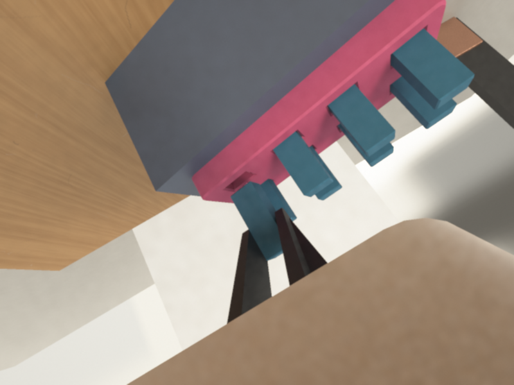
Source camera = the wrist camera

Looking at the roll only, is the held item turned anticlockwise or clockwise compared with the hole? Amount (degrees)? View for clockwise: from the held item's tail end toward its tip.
0°

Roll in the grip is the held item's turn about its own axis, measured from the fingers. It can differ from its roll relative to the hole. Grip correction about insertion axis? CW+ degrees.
+11°

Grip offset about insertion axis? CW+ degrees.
-11°

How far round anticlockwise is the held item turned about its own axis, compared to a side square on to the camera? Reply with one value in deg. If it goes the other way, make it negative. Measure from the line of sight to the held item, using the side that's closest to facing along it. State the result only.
21
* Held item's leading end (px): (244, 189)
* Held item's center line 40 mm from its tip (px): (279, 249)
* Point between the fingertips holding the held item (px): (269, 228)
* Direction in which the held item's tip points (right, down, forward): [-0.49, -0.81, 0.32]
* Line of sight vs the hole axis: 68°
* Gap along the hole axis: 5.3 mm
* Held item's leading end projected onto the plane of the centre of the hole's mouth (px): (240, 182)
